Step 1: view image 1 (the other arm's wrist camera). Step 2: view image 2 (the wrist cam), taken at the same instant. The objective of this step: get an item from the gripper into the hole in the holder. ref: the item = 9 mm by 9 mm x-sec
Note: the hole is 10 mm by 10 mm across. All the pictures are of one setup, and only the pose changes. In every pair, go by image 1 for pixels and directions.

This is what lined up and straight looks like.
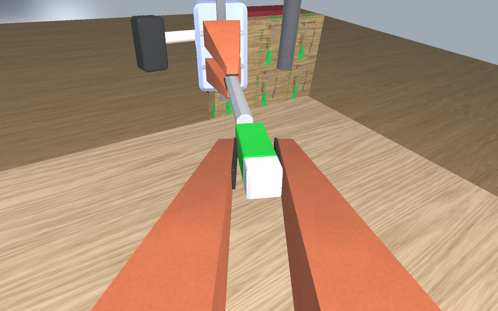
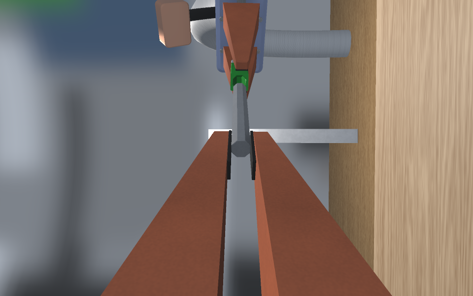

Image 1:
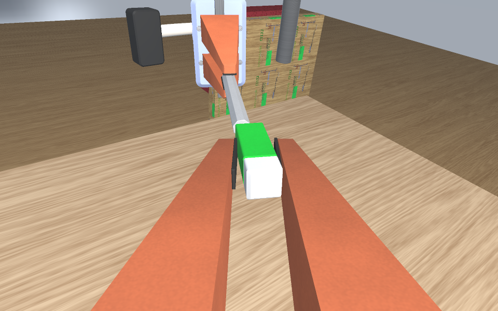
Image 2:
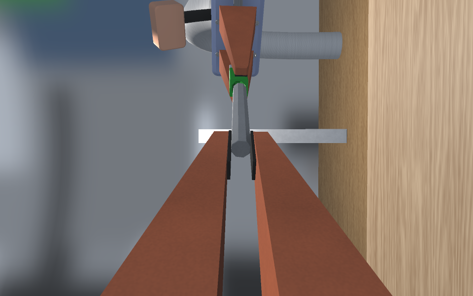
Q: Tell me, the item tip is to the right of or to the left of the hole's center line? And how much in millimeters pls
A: 2.4 mm left
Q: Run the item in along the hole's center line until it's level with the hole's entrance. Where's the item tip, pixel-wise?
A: [244, 136]
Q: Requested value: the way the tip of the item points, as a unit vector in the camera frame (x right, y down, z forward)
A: [0.14, 0.51, -0.85]

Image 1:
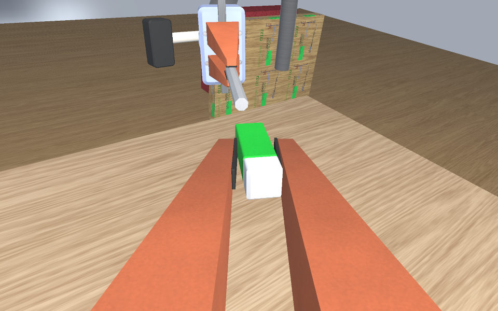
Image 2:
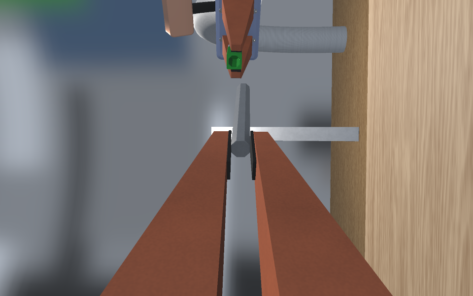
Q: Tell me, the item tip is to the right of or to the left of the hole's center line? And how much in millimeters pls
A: 1.4 mm right
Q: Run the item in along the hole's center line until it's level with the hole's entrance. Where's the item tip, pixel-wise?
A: [256, 149]
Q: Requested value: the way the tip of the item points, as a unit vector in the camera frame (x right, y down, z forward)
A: [0.14, 0.50, -0.85]
